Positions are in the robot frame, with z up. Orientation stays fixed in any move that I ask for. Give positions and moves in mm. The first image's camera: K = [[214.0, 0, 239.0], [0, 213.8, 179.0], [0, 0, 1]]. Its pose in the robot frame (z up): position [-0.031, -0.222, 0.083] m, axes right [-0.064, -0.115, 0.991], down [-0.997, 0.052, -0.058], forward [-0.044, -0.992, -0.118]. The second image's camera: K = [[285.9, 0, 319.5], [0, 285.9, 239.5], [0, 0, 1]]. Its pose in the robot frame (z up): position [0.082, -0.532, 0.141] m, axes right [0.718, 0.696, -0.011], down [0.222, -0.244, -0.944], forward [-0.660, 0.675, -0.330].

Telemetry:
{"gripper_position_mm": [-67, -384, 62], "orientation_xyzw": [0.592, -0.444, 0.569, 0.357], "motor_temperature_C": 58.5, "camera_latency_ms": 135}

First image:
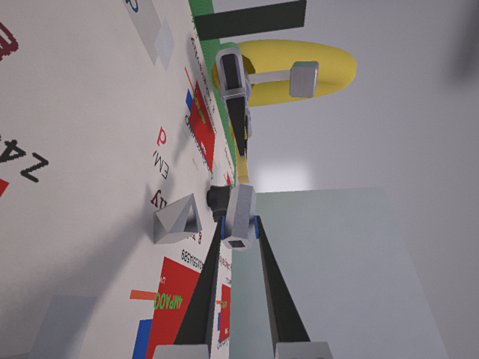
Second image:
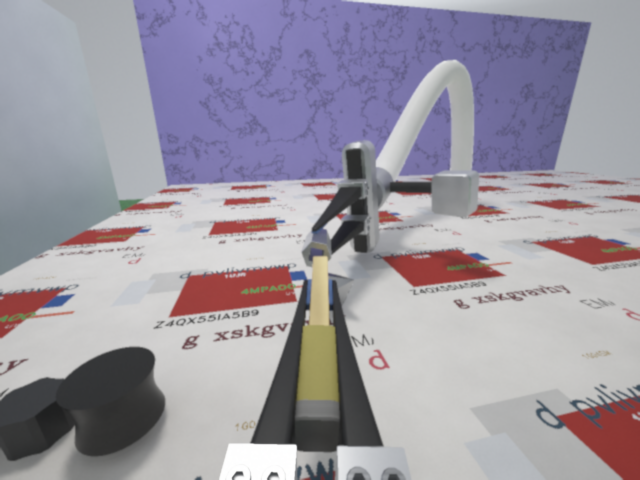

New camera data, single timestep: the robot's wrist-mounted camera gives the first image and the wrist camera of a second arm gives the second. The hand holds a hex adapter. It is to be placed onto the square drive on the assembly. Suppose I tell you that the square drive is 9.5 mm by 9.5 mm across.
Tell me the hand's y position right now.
-384 mm
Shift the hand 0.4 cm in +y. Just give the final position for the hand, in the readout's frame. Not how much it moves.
[-67, -380, 62]
